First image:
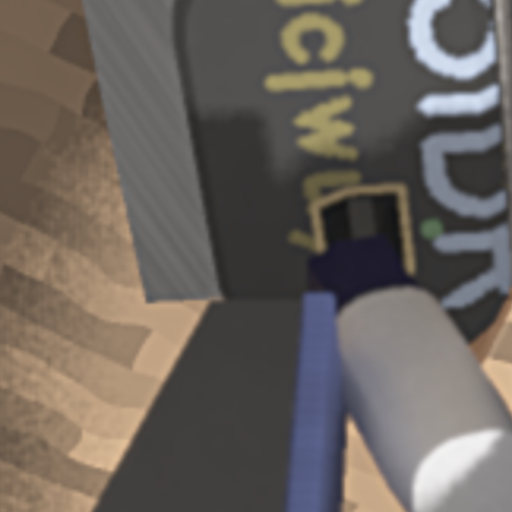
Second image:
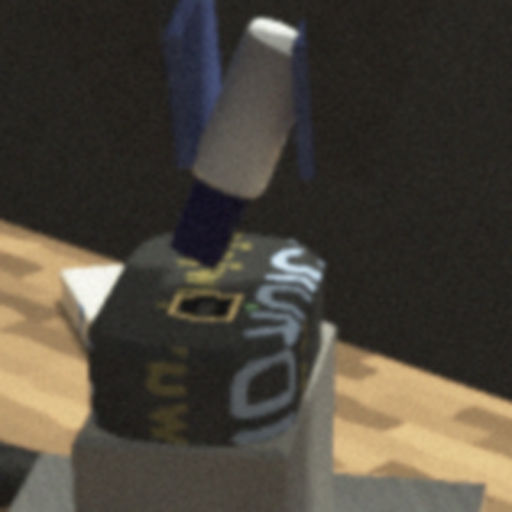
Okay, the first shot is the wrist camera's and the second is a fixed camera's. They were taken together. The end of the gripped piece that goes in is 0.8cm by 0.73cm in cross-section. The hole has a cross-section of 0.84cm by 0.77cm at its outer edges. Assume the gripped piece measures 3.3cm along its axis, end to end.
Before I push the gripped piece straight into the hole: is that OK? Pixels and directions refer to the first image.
Not yet. Swing the gripped piece's back end 21 degrees left and 6 degrees away from the camera, pivoting on its leading end. Roll it 4 degrees counterclockwise, as seen from its back end. Shift the gripped piece 1 mm right. Then push it straight in.
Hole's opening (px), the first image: (362, 231)
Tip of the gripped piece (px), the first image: (345, 277)
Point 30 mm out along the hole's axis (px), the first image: (335, 427)
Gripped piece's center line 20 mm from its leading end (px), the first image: (416, 394)
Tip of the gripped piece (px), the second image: (197, 252)
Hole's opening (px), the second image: (204, 306)
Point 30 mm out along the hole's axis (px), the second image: (200, 100)
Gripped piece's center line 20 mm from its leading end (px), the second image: (248, 126)
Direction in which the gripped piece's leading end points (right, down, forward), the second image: [-0.41, 0.81, 0.42]
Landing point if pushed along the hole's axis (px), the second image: (198, 306)
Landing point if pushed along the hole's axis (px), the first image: (352, 232)
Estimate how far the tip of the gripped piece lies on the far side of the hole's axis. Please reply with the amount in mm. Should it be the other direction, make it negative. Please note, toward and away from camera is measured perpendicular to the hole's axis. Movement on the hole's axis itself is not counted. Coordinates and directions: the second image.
0
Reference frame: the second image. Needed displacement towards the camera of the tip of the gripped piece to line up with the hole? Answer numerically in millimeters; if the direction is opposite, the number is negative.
0
